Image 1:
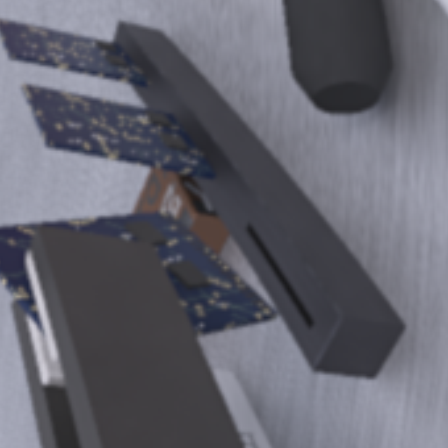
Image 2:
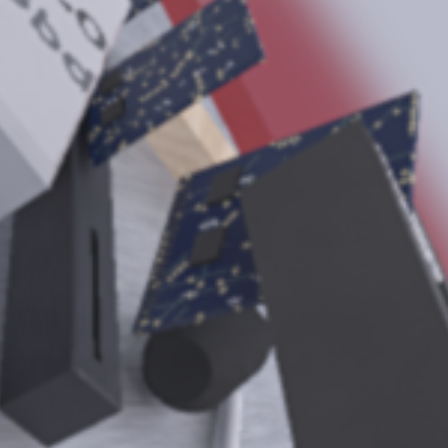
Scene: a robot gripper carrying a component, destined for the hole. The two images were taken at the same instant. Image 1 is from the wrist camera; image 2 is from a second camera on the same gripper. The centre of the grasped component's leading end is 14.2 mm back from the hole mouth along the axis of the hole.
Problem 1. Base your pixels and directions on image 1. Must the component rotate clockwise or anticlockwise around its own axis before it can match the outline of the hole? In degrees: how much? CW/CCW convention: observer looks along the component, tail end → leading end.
0 deg

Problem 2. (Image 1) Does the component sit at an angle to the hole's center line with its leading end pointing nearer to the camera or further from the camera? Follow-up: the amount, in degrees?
18 deg further

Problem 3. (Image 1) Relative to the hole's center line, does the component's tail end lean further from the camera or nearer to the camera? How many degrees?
18 deg nearer
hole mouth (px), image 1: (277,271)
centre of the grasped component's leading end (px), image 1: (220,261)
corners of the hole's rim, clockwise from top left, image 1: (249,221), (314,322), (309,330), (245,229)
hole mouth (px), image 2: (95,289)
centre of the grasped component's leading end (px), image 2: (159,252)
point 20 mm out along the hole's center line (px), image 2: (186,236)
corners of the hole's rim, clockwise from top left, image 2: (91,225), (97,232), (101,363), (93,357)
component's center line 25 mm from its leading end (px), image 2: (276,215)
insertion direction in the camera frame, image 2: [-0.79, 0.50, 0.36]
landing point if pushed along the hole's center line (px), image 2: (95,289)
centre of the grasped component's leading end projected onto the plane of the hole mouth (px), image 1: (277,271)

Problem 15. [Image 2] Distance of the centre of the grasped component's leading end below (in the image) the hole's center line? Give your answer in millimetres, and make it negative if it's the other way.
0
